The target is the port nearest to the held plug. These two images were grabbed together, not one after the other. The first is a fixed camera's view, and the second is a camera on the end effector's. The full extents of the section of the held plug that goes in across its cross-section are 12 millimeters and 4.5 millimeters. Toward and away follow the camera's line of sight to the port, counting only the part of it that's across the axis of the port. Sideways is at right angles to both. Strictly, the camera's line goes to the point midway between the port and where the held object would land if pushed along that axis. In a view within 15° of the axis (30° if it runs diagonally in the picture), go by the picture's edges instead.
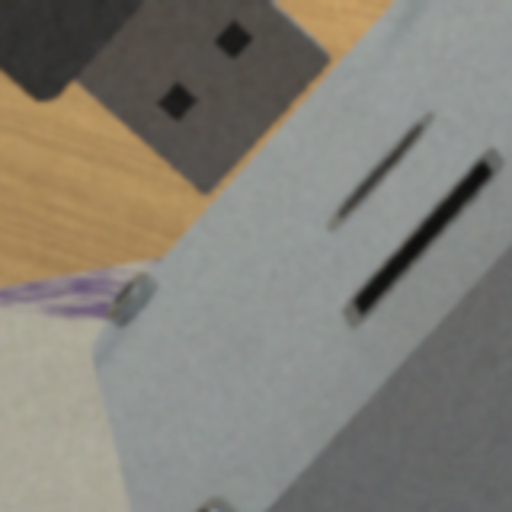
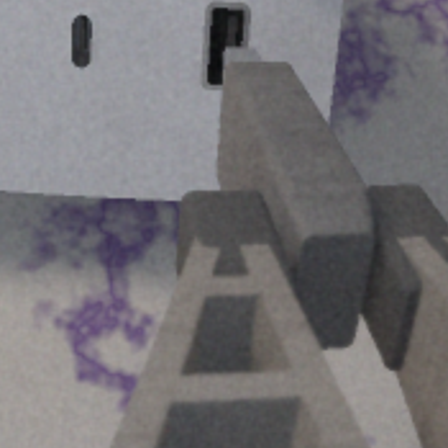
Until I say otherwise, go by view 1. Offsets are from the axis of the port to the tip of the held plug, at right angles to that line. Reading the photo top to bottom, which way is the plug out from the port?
Toward the bottom
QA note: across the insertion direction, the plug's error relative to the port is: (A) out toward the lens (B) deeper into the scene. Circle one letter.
A
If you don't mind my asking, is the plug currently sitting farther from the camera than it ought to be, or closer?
closer
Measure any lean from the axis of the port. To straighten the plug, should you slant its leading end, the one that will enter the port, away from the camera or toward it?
toward
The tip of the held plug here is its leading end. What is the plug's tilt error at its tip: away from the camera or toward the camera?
The tip is off by 5° away from the camera.
